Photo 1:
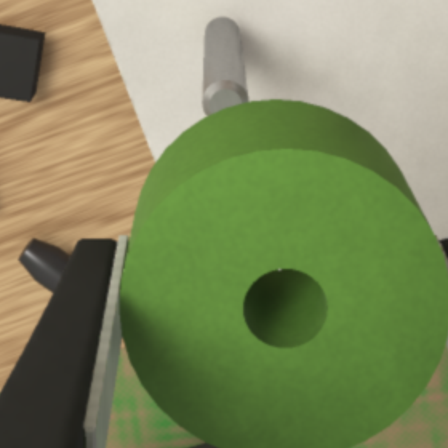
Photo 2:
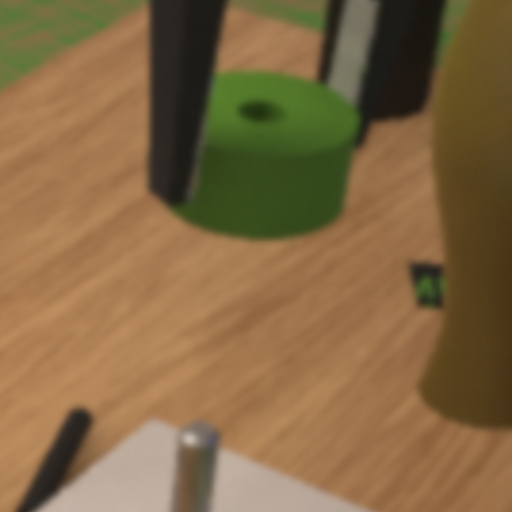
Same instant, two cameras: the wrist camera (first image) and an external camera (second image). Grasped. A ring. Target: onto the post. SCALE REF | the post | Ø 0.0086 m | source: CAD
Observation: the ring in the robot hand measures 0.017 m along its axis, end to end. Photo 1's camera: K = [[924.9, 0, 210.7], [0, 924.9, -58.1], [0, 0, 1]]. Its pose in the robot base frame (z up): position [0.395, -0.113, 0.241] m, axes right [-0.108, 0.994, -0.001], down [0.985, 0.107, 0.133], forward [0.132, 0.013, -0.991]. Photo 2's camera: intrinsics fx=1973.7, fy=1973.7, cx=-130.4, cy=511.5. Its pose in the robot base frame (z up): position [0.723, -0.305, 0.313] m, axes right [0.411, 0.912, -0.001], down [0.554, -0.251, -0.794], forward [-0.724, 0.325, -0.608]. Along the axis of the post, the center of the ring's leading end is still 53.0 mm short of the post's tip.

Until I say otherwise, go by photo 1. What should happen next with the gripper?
Shift the ring 5 mm left and 1 mm towards the camera. Then slide it straight on.
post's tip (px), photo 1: [225, 104]
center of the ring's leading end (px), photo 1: [274, 235]
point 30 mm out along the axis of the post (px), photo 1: [228, 166]
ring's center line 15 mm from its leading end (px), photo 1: [283, 297]
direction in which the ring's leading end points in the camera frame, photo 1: [0.00, -0.13, 0.99]
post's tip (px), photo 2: [200, 429]
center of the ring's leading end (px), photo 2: [251, 195]
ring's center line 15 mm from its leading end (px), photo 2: [260, 123]
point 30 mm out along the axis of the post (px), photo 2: [215, 304]
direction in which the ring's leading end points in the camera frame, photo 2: [0.00, 0.79, 0.61]
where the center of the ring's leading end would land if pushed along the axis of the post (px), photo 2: [221, 421]
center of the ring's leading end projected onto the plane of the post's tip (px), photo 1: [255, 105]
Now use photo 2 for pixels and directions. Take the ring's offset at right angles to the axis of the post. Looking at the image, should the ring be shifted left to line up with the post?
Yes
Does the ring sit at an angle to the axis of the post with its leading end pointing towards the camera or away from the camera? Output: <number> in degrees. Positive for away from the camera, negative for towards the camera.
0.2
